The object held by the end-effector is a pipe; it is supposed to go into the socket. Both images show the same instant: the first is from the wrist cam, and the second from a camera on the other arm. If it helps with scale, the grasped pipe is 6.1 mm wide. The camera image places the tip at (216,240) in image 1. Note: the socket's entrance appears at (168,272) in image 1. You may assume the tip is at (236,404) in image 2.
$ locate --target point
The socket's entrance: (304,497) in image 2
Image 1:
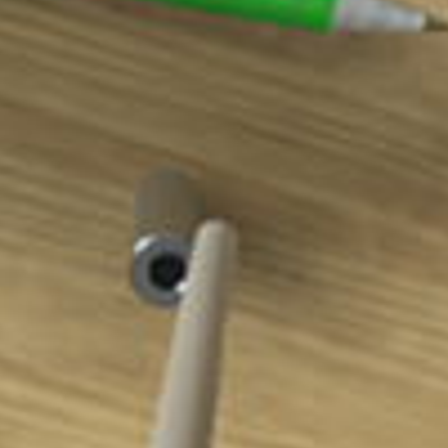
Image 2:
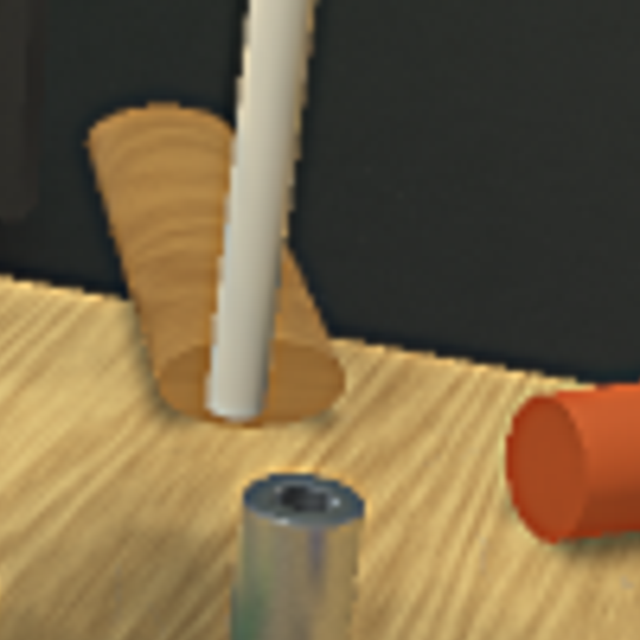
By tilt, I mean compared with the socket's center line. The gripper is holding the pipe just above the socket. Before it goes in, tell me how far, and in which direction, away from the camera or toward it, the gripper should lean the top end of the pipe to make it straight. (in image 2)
5.4 degrees, away from the camera

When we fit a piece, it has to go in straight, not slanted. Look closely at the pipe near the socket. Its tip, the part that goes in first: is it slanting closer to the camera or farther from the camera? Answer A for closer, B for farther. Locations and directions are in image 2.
B

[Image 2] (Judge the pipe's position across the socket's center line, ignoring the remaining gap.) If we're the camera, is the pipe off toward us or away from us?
away from us

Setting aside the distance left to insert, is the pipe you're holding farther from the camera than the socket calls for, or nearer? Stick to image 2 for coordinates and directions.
Farther

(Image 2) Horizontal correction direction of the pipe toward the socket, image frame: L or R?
R

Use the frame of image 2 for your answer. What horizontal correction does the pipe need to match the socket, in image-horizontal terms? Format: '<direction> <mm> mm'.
right 8 mm

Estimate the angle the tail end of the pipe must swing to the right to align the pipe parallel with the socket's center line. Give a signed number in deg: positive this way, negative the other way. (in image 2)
-0.7

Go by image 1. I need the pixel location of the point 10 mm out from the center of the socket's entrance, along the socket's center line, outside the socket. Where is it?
(168,294)

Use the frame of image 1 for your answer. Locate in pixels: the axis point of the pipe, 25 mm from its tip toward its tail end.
(206,298)

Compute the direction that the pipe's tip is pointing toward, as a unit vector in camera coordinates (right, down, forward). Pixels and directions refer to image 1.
[0.12, -0.26, 0.96]

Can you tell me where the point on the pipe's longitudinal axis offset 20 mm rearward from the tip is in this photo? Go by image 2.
(256,226)

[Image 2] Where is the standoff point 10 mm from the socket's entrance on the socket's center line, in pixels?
(314,407)

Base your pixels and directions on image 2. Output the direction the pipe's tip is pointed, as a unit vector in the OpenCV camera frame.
[-0.05, 0.80, 0.60]

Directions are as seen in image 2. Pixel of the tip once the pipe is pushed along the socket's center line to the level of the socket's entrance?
(229,463)

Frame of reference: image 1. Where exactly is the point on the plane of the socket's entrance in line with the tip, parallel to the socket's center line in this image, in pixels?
(214,227)
